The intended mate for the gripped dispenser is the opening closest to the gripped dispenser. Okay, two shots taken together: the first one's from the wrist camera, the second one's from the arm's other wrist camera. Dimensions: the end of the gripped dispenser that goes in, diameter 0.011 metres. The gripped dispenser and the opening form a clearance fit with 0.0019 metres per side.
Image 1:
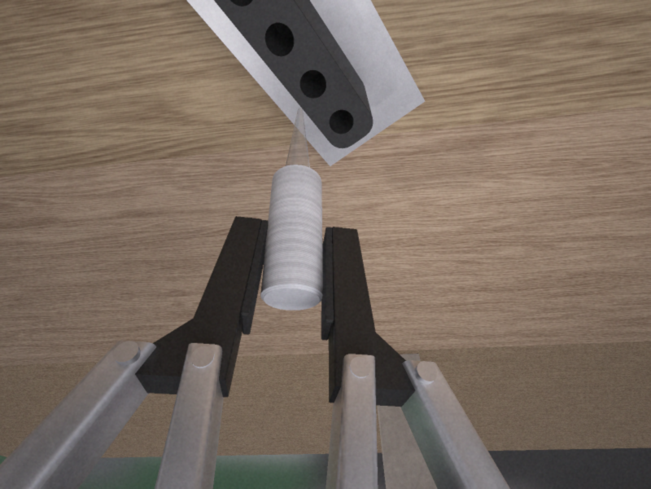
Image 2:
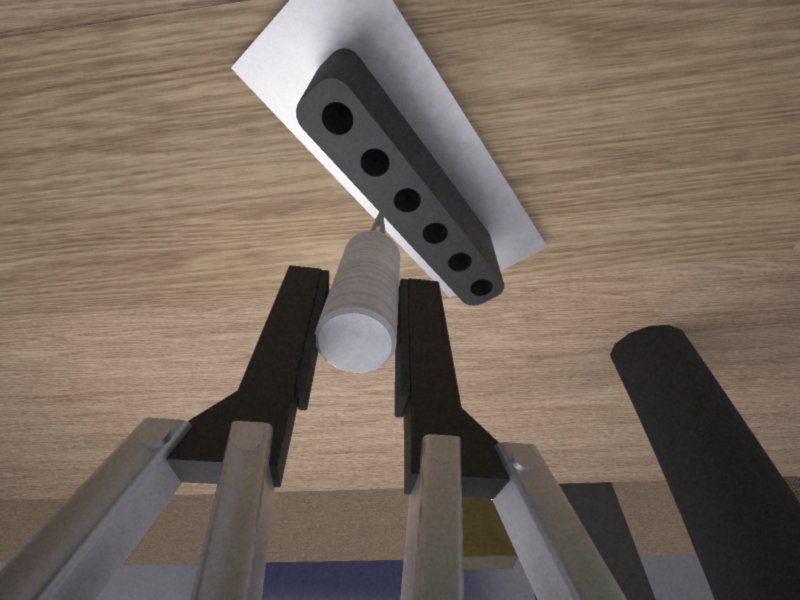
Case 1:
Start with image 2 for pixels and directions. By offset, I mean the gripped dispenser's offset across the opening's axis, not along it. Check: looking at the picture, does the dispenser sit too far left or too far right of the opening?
Too far right
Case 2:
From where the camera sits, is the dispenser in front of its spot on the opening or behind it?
behind
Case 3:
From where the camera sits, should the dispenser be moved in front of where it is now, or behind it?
in front
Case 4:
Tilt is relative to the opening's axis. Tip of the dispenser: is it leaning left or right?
Right.
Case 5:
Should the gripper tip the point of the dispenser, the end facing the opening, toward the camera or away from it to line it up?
Toward the camera
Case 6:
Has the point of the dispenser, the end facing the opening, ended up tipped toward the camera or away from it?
Away from it
